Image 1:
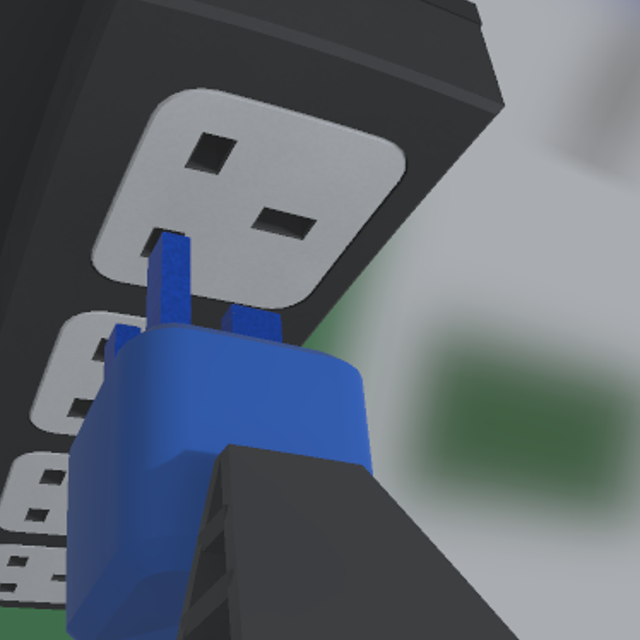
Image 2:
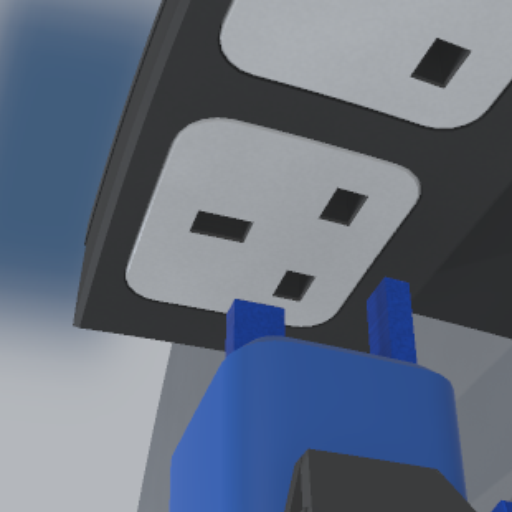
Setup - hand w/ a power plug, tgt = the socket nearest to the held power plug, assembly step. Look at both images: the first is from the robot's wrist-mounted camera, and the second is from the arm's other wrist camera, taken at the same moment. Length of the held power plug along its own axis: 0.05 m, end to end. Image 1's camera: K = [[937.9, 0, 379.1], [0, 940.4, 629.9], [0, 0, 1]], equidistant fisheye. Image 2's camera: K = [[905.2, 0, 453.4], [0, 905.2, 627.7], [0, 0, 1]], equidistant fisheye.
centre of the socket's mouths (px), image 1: [241, 213]
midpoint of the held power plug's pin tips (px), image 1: [204, 304]
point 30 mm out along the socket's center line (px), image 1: [249, 367]
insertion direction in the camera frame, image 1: [-0.12, -0.95, 0.29]
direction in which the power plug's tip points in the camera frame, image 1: [-0.10, -0.95, 0.29]
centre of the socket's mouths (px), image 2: [264, 236]
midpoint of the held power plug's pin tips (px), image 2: [301, 317]
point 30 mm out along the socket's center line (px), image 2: [260, 384]
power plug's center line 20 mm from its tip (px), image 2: [304, 427]
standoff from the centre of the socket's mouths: 17.9 mm
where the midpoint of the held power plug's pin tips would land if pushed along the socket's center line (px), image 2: [301, 233]
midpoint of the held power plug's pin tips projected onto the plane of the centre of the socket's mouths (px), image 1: [202, 217]
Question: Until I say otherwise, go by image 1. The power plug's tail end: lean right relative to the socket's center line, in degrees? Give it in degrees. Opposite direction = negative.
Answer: -0.8
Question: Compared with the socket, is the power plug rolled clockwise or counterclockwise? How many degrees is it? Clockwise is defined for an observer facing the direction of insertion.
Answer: clockwise, 0.6°
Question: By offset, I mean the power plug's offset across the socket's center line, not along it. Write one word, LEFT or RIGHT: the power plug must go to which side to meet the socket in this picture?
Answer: RIGHT
